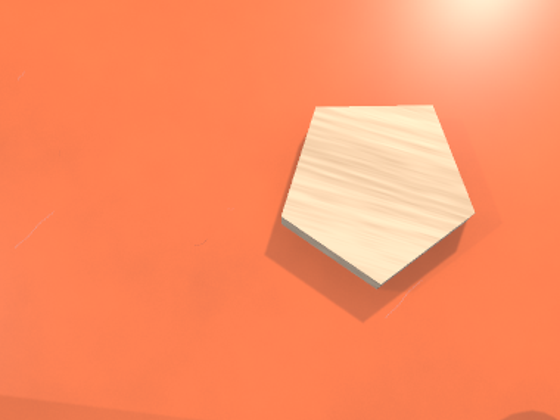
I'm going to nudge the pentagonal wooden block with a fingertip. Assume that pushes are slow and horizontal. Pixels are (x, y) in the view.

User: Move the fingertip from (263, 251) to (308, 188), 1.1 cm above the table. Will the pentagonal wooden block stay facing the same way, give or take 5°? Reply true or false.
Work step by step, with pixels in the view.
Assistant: In the view, it goes mostly up.
The center of mass is at (375, 189).
The push's line passes left of the center of mass.
Pushing up, left of the center of mass, turns it clockwise.
Answer: false
